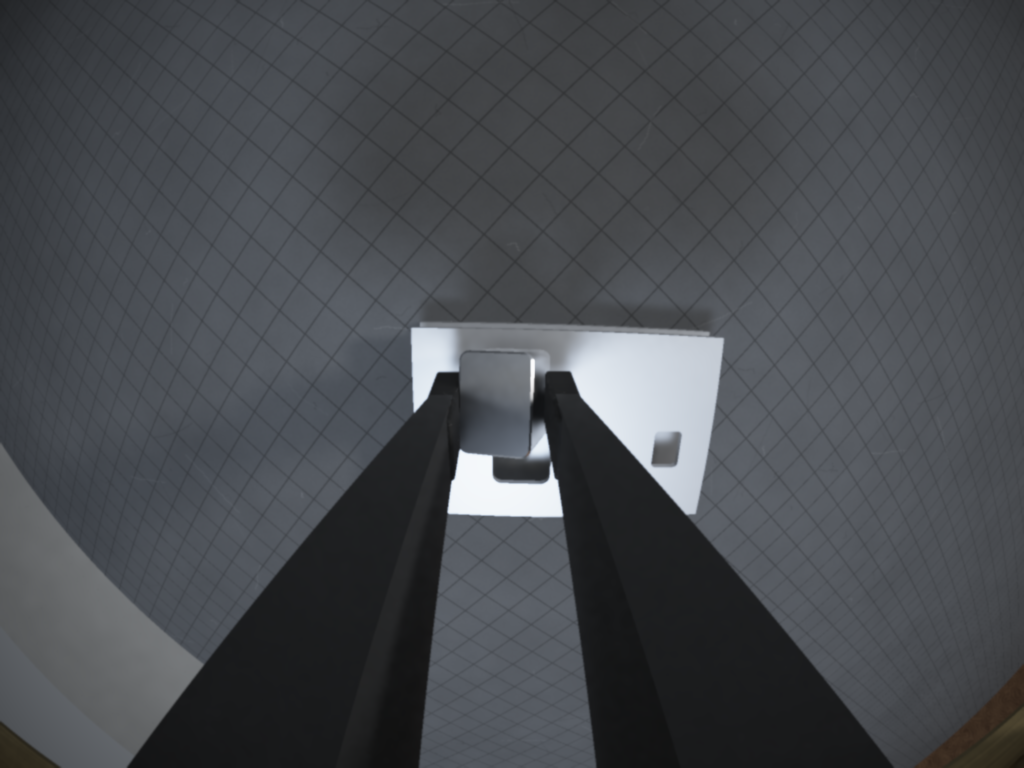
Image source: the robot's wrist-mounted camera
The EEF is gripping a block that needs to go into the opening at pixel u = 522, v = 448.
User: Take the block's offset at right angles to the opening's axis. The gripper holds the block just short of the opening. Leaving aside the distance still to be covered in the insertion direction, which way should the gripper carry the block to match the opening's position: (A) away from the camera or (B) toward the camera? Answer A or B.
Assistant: A
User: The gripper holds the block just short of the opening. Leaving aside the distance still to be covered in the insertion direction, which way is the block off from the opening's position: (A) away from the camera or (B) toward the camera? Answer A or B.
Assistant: B
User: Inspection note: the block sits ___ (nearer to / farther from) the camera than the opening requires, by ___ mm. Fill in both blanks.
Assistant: Nearer to, 22.3 mm
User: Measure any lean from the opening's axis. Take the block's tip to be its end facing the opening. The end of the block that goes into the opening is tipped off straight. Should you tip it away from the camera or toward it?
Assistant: toward
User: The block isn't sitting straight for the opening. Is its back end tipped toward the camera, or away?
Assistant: Toward
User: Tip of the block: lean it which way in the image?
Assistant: Left
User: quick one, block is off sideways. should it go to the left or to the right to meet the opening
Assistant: to the right
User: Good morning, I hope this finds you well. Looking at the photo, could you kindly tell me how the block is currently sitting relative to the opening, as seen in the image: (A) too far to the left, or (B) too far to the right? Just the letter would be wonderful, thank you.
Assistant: A
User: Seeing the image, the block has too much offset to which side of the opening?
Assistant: The left
